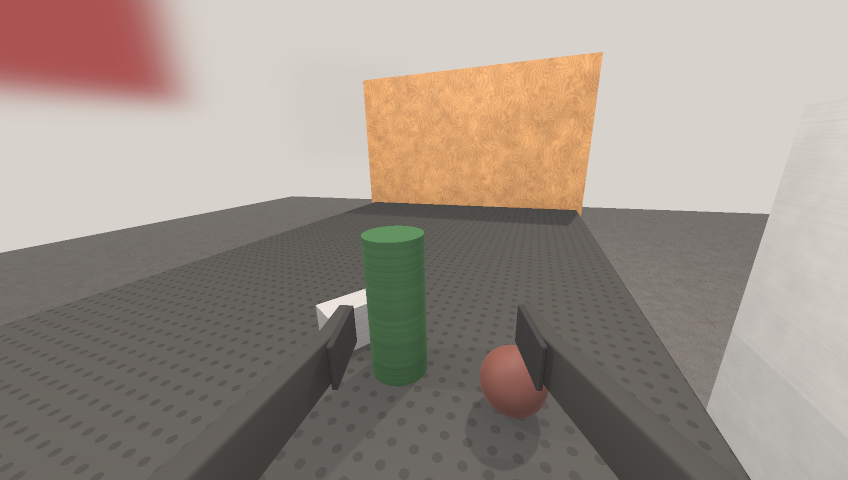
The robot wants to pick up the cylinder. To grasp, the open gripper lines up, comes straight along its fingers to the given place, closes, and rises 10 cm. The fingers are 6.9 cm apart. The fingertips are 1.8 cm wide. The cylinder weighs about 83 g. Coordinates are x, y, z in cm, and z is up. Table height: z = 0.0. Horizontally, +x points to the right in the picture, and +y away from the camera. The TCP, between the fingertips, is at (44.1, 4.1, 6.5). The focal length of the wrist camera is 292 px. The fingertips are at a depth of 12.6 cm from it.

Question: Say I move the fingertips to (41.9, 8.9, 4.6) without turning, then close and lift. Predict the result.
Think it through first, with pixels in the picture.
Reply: Open fingertips: (340, 307) and (454, 307)
Their height above the table: 4.6 cm
Way in: clear.
The fingers overlap it by 1.4 cm from their tips.
Width at the pads: 3.4 cm
Once gripped, the pads press on it about 15° from head-on.
Weight: about 83 g
Center of mass: (396, 304)
The pads can hold that.
Answer: It's held firmly, and lifts cleanly.

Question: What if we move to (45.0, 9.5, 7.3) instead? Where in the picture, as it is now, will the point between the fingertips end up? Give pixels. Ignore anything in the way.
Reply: (446, 260)

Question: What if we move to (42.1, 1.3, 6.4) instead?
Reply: (381, 373)
